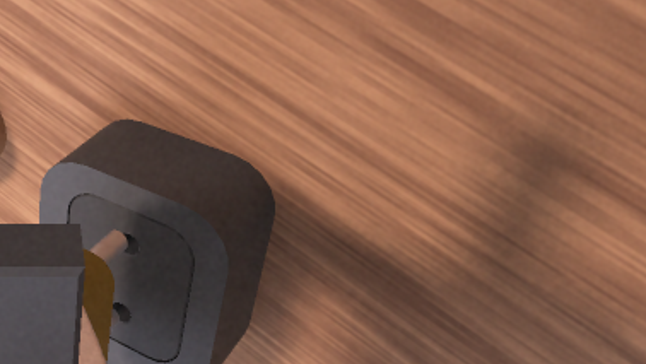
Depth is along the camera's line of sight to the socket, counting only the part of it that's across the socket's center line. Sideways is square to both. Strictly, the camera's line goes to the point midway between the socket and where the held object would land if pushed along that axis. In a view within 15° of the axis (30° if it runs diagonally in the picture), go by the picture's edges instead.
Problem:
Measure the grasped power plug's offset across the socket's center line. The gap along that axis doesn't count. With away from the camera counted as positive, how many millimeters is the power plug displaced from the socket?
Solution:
-10 mm
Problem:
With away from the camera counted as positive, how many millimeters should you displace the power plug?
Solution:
10 mm
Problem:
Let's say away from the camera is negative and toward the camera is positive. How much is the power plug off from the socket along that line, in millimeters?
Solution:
+10 mm
